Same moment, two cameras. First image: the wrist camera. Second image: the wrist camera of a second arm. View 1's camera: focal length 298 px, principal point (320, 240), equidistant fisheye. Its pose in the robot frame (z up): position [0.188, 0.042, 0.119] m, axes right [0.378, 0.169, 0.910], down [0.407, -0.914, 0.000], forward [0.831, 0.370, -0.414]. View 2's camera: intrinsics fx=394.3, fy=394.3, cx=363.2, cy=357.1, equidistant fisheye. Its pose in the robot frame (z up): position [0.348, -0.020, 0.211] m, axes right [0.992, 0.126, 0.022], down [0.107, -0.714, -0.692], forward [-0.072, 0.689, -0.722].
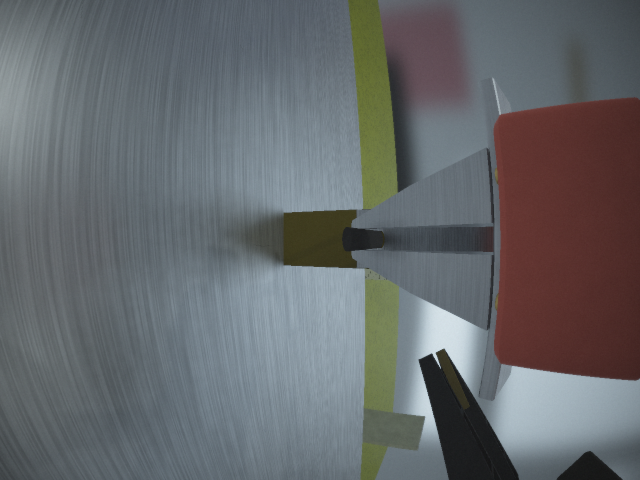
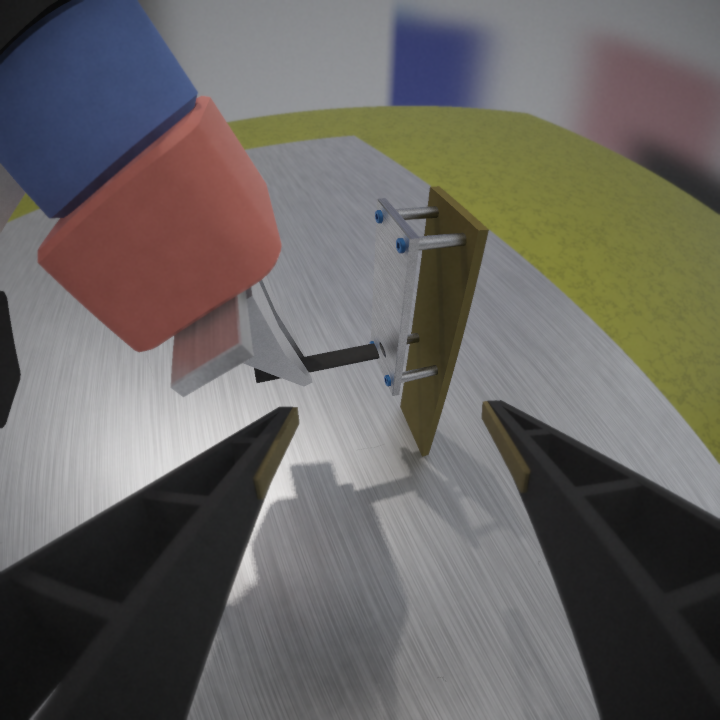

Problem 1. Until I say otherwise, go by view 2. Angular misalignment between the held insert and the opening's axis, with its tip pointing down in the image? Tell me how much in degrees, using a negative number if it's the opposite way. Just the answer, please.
0.0
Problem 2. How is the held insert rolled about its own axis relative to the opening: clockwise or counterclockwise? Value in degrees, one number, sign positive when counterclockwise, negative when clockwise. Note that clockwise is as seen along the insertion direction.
0.0
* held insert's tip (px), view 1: (379, 239)
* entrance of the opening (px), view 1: (380, 239)
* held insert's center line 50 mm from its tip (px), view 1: (352, 239)
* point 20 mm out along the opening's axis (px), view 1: (372, 239)
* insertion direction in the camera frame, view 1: [0.41, 0.00, 0.91]
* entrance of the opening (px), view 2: (382, 349)
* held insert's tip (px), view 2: (376, 350)
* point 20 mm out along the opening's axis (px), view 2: (341, 357)
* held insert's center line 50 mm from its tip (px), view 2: (269, 372)
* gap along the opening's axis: 3 mm
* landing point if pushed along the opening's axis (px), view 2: (382, 349)
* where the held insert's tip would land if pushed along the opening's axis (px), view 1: (380, 239)
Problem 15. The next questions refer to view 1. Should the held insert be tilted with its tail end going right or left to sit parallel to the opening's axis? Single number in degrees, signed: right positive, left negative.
0.0
